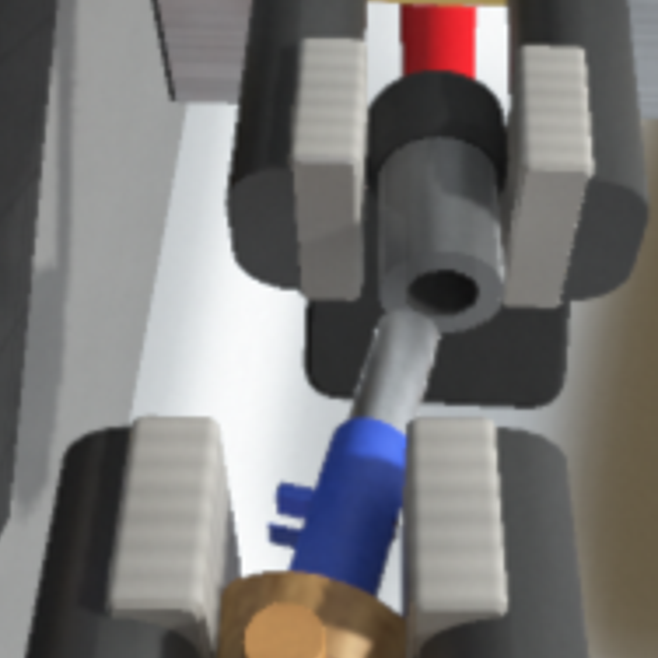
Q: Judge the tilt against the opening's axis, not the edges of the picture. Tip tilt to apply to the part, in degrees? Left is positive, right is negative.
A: +13°

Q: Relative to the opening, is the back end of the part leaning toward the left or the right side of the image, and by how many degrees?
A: Toward the left side, 13 degrees

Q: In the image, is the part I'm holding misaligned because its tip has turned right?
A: Yes

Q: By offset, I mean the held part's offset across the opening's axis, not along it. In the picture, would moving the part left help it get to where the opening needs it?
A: No

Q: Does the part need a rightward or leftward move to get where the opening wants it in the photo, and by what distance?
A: Rightward, 3.1 mm

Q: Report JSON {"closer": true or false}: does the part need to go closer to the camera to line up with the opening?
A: {"closer": true}

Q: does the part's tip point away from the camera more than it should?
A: yes

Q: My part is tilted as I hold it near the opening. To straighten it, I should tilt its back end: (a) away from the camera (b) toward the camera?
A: a
